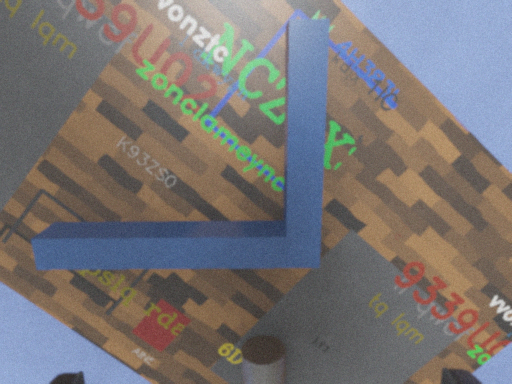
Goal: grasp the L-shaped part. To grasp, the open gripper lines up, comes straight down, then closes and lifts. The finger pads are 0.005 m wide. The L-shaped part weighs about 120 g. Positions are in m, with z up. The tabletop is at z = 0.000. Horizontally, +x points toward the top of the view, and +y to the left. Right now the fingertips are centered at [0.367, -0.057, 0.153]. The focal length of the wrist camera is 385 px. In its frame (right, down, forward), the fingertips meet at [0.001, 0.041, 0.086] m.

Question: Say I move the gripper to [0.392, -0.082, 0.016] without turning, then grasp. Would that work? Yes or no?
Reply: Yes

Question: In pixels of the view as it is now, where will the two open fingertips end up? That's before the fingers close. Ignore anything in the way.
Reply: [233, 154] and [378, 152]
